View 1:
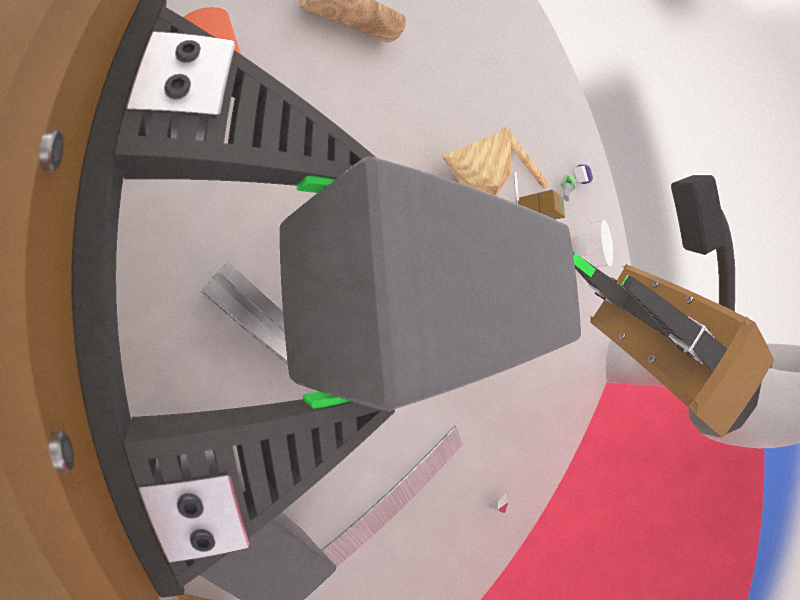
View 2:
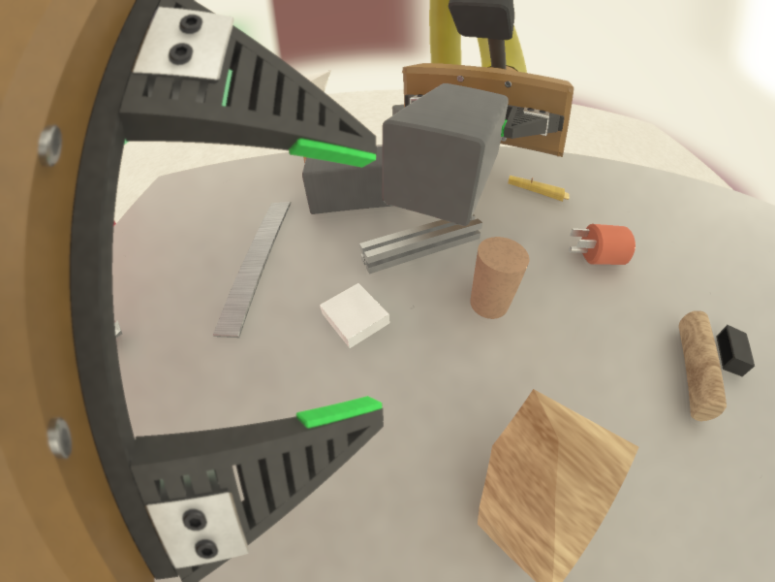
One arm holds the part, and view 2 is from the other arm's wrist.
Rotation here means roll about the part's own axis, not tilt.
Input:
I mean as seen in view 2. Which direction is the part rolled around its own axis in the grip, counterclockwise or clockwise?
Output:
Clockwise

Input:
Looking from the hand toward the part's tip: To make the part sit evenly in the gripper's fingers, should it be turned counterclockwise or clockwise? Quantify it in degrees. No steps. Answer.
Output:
Clockwise, 6°

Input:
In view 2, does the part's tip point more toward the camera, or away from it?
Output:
Toward
